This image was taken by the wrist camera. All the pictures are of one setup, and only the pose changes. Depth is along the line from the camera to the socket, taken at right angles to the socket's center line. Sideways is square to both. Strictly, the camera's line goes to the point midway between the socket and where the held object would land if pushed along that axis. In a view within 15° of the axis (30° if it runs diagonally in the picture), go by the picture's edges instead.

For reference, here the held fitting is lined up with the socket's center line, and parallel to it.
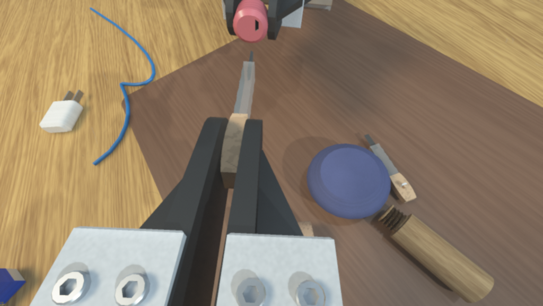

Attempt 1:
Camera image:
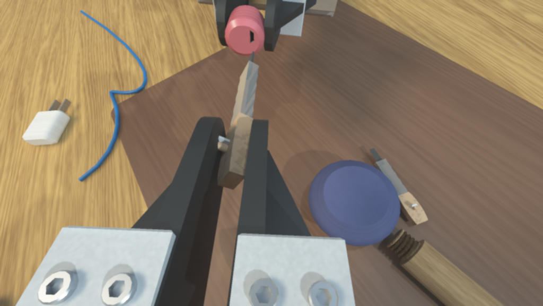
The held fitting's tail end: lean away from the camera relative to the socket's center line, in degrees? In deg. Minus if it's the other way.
0

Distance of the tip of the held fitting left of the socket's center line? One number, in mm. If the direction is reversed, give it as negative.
-1.2
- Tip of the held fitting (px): (252, 55)

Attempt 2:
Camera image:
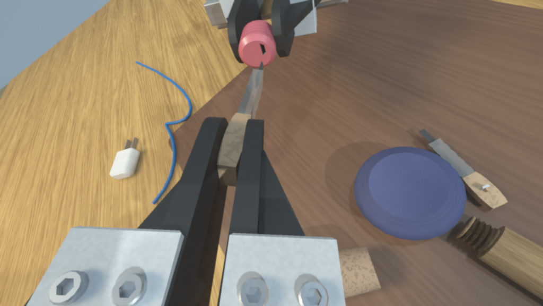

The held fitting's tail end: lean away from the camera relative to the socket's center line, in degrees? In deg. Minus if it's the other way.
-5

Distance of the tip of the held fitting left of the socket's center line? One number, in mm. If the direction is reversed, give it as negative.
-0.3
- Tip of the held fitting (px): (262, 65)

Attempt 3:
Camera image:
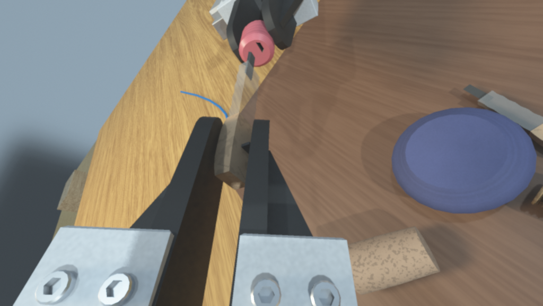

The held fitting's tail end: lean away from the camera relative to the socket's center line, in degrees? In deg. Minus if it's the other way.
0

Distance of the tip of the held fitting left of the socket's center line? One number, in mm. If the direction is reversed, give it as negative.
3.1
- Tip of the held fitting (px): (252, 55)

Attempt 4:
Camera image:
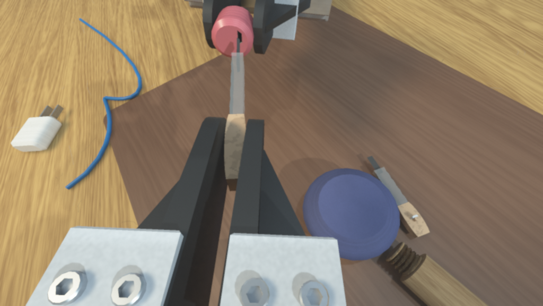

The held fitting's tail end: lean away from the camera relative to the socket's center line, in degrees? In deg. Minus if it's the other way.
7

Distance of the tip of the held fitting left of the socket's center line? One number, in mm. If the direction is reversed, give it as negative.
0.0
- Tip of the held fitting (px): (238, 42)

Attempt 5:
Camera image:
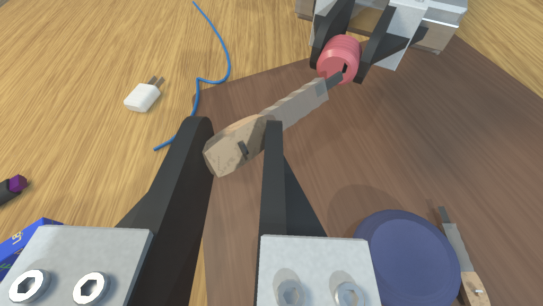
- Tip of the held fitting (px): (341, 75)

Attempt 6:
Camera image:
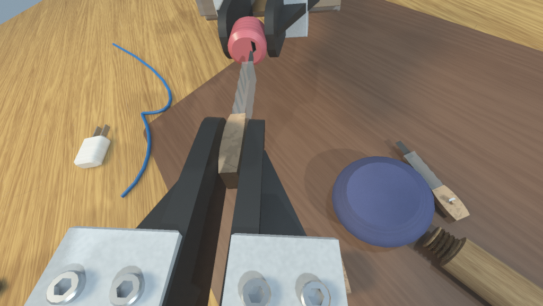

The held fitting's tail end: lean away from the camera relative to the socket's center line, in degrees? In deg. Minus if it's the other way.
0

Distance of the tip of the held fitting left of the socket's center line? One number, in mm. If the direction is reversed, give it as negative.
0.1
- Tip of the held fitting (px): (252, 55)

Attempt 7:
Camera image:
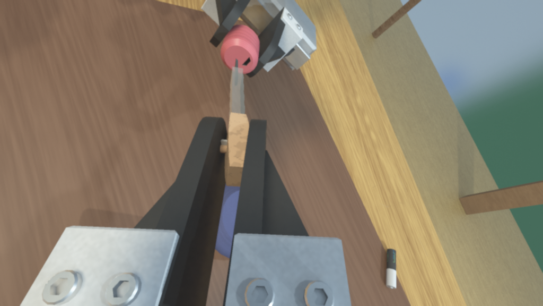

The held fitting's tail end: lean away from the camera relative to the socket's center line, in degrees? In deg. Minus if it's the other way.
-7

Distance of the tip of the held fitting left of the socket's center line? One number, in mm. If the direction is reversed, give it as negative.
4.6
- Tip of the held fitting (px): (236, 63)
